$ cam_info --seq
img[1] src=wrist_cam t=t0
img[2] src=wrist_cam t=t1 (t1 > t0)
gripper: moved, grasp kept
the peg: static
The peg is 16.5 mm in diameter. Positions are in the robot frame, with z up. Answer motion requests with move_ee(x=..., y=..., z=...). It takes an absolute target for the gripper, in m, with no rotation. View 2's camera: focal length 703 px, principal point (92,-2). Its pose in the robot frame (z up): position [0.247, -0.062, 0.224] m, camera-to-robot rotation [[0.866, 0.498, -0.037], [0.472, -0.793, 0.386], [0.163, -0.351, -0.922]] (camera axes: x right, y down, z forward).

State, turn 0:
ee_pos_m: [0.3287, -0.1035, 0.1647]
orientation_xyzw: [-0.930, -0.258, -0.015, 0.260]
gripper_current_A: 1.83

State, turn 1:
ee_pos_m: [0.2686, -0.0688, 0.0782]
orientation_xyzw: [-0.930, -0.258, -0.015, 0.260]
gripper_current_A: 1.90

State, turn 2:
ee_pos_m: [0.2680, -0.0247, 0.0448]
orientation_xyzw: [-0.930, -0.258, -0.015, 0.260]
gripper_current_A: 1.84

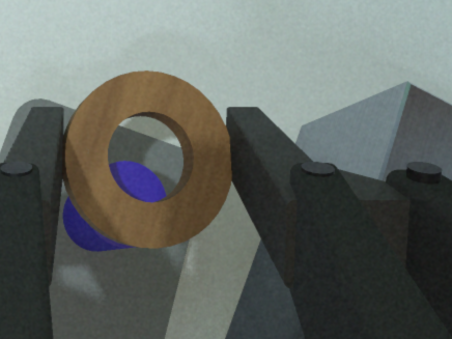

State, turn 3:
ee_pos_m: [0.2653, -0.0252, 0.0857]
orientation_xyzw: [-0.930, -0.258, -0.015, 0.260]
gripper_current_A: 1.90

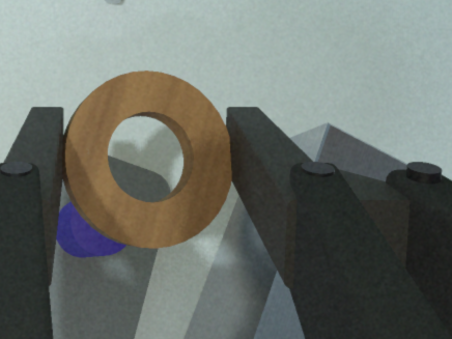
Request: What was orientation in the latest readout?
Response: [-0.930, -0.258, -0.015, 0.260]

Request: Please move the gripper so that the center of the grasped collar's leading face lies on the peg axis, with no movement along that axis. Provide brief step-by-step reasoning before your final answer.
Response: Now at [0.2653, -0.0252, 0.0857]
Move by [0.0043, -0.0081, 0.0000]
x: 0.2653 + 0.0043 = 0.2696
y: -0.0252 - 0.0081 = -0.0333
z: 0.0857 + 0.0000 = 0.0857
Final answer: move_ee(x=0.2696, y=-0.0333, z=0.0857)

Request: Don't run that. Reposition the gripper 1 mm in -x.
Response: move_ee(x=0.2643, y=-0.0252, z=0.0857)
